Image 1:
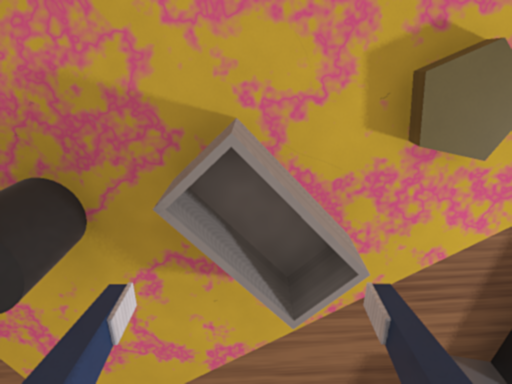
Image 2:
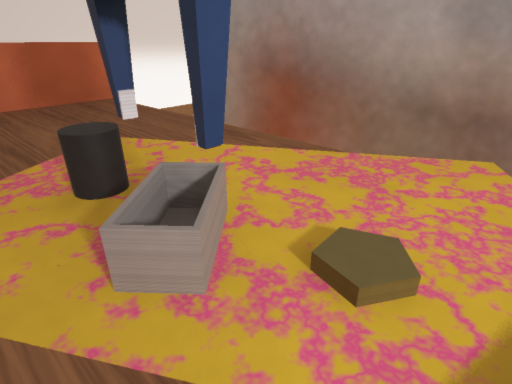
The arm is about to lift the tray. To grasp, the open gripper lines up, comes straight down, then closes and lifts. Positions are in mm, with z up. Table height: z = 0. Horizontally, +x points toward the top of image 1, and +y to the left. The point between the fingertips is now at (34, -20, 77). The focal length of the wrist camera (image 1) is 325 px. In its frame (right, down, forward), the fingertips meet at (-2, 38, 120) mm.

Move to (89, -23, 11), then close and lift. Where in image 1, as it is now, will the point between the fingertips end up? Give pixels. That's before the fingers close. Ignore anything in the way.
(257, 116)

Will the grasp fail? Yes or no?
Yes

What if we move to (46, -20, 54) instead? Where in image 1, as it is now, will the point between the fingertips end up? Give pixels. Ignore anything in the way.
(250, 235)

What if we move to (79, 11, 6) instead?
(191, 134)

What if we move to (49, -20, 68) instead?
(249, 247)
